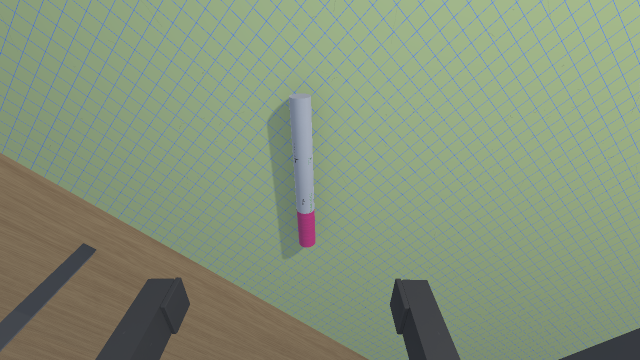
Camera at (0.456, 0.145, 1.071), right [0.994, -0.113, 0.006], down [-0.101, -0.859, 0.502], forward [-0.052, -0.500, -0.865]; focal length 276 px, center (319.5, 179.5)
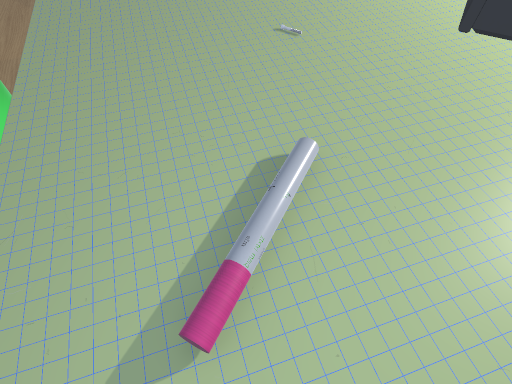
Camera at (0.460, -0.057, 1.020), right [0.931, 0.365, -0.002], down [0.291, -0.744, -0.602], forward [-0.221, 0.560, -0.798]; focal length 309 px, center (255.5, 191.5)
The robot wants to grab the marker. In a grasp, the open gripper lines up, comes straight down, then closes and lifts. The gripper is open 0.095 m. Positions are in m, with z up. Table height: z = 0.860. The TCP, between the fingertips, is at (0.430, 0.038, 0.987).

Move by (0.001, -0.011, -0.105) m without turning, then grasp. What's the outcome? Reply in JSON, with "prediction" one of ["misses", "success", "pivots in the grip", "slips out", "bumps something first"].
{"prediction": "misses"}
